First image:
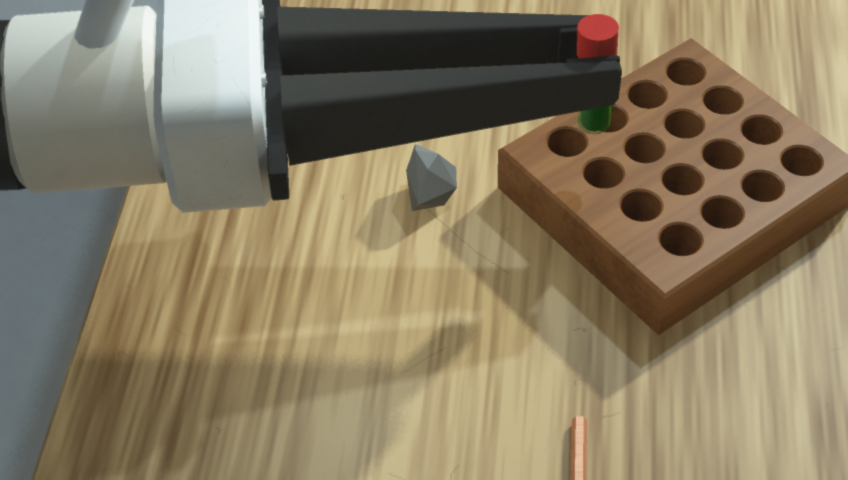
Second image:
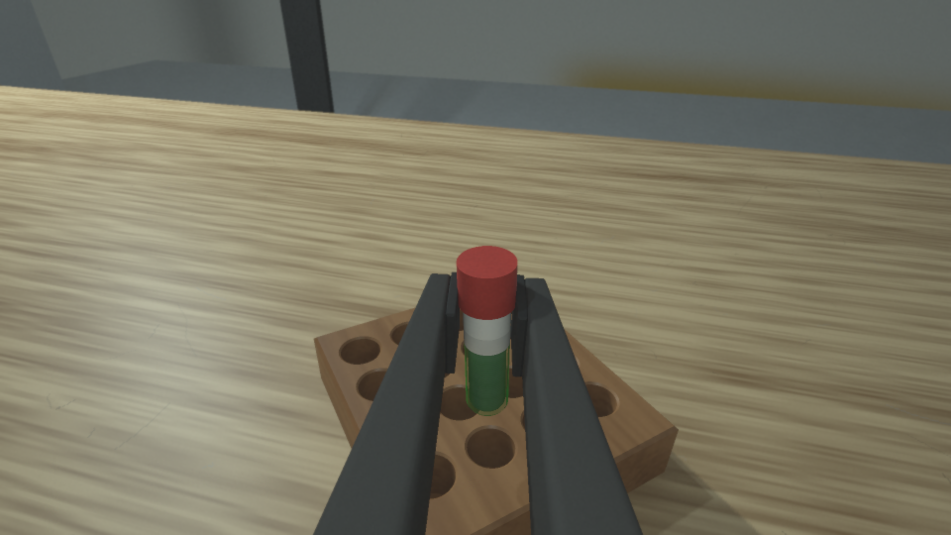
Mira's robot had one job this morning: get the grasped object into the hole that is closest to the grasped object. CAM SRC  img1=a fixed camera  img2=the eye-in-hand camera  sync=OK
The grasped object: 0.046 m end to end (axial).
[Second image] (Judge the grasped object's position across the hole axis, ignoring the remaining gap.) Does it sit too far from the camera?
No.
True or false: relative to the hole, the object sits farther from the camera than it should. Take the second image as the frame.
False
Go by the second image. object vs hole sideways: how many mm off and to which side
1.8 mm, left
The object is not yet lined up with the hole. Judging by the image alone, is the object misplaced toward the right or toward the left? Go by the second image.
Toward the left
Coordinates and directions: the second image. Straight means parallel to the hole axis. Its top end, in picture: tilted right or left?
left
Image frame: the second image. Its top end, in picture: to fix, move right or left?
right
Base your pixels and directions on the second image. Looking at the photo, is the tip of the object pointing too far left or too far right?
It's pointing too far right.
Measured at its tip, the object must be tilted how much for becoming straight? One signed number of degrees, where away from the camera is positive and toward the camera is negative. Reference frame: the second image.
-1.7°
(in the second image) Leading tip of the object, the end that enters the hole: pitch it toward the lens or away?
Toward the lens
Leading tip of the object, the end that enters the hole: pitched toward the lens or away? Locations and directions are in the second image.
Away
